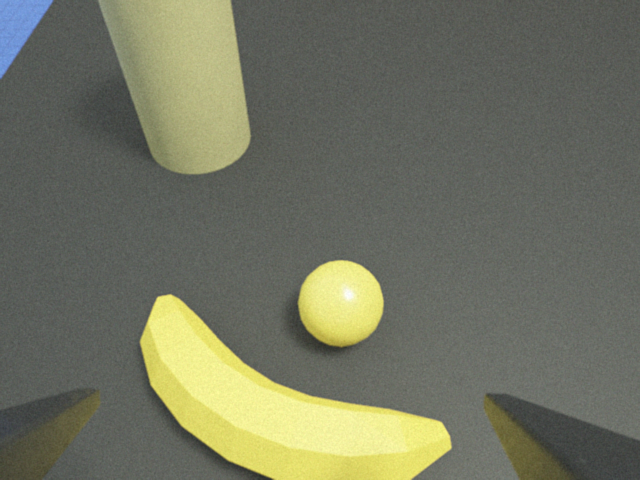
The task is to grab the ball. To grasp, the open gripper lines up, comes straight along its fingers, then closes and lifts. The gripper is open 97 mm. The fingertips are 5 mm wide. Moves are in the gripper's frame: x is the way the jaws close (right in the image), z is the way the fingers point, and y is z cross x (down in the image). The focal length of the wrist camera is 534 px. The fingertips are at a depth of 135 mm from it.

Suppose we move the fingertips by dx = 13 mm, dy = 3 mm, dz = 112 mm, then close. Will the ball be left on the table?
No.

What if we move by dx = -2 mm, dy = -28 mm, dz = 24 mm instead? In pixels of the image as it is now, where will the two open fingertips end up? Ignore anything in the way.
[124, 273] and [456, 275]

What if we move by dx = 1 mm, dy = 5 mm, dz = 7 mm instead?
[117, 404] and [480, 408]
